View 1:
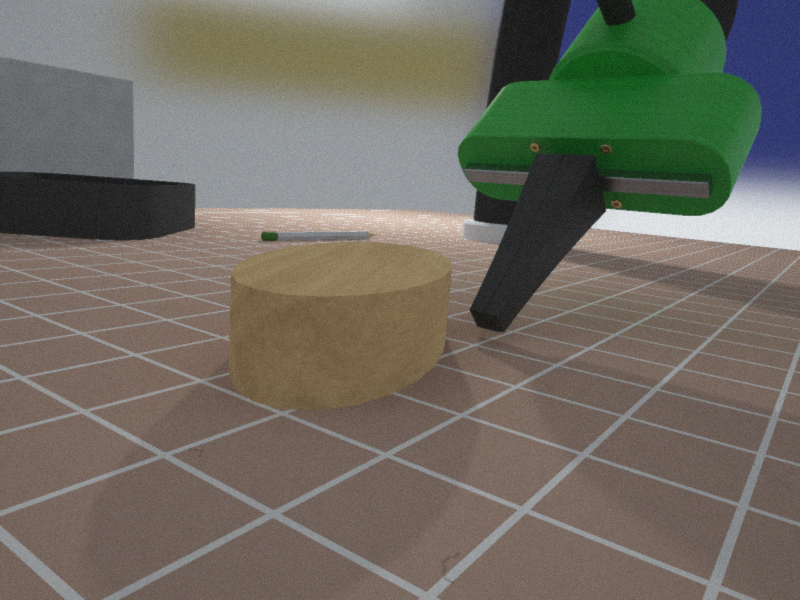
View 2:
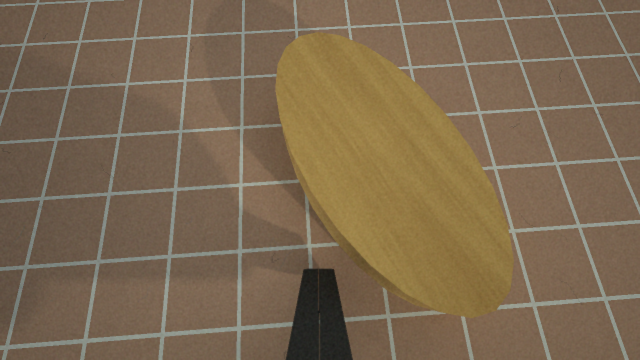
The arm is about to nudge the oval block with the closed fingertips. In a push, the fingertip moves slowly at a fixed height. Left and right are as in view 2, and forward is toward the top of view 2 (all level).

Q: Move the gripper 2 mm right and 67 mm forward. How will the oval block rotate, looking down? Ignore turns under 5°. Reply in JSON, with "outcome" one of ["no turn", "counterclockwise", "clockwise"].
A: {"outcome": "clockwise"}

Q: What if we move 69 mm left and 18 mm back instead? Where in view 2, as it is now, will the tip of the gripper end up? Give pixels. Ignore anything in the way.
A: (155, 320)
